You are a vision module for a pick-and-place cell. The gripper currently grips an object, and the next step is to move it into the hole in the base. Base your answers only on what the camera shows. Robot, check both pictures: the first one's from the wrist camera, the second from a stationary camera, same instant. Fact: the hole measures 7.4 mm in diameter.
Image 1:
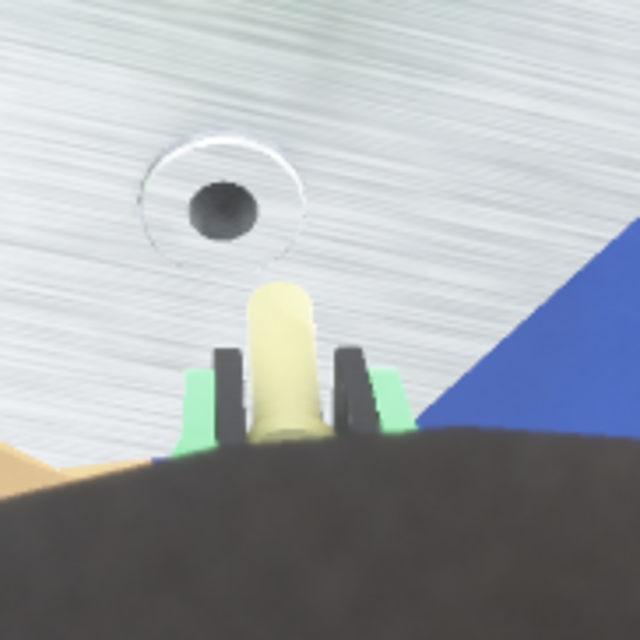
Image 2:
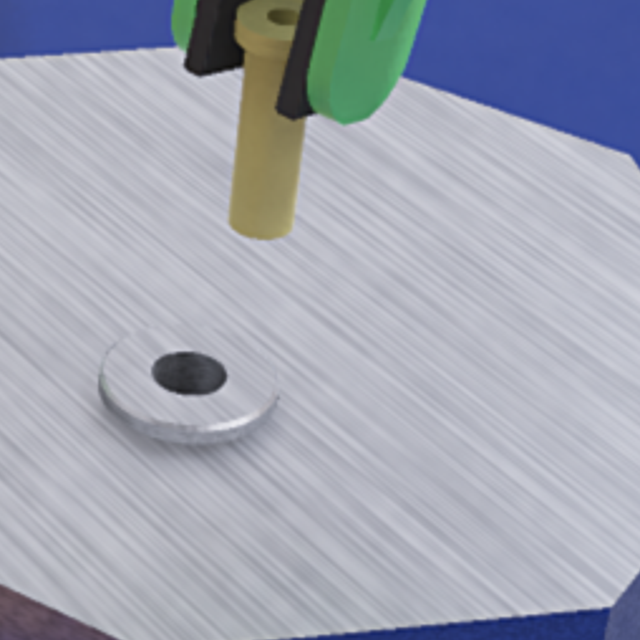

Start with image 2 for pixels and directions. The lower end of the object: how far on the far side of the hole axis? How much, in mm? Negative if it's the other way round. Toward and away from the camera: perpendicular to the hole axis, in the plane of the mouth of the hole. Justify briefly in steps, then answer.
Image 2: tip at x=260, y=221, hole at x=189, y=373
Image 1: tip at x=279, y=308, hole at x=222, y=211
Let g be the gap along the axis, d the offset away from image 2's camera, and s the offset to the right in image 2
s ≈ 5.2 mm
In image 2 it looks 14.6 mm out along the axis: 0.81 g + 0.58 d - 0.01 s = 14.6
In image 1 it looks 9.2 mm out along the axis: 0.56 g - 0.69 d - 0.46 s = 9.2
Solving: g = 19.0 mm, d = -1.3 mm
Answer: -1.3

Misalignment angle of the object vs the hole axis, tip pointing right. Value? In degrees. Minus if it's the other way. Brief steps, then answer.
Tip at x=260, y=221
20 mm back along its center line: x=282, y=32
If it were straight, that would be at x=282, y=32
The difference has a component of 0.0 px right
At about 11.36 px/mm, that's 0.0 / 11.36 = 0.0 mm
Its rear end leans asin(0.0 / 20) = 0° that way
Answer: 0
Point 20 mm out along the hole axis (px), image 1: x=226, y=330
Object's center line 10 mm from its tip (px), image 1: x=284, y=376
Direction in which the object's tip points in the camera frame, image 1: [-0.01, -0.65, 0.76]
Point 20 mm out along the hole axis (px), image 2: x=206, y=199
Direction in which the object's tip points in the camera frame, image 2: [-0.02, 0.81, 0.59]
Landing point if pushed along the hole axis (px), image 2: x=241, y=387
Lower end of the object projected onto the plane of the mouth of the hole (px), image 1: x=271, y=196

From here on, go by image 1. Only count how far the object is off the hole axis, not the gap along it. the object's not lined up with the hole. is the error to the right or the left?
to the right

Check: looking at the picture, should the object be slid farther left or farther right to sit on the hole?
Farther left
